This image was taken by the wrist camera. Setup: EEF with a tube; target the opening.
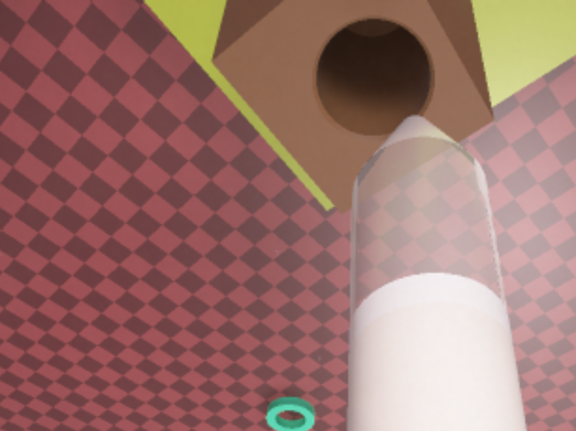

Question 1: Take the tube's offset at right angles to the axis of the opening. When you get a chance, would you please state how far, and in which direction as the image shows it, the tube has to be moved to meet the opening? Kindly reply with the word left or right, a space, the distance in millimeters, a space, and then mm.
left 9 mm
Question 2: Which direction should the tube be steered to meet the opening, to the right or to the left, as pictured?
It should be steered to the left.
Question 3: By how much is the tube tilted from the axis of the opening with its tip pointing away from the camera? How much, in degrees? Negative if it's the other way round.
-1
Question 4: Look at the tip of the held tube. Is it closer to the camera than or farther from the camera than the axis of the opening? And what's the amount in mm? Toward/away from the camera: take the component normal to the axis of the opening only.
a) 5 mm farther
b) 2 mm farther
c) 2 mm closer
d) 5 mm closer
c
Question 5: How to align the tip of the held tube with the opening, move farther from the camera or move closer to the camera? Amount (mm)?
farther, 2 mm
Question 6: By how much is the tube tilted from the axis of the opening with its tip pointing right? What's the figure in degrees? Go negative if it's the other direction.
0
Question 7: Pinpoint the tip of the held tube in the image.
(414, 130)
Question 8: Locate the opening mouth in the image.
(373, 83)
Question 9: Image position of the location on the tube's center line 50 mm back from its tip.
(425, 287)
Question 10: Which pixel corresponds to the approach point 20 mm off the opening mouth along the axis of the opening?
(374, 128)
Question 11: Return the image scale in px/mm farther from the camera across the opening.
4.1
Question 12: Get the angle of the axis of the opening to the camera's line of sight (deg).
27°
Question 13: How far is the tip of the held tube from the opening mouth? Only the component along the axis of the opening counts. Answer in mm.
25 mm
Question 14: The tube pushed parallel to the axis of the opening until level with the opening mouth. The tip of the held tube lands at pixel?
(410, 71)
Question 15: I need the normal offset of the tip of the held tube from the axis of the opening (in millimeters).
9 mm
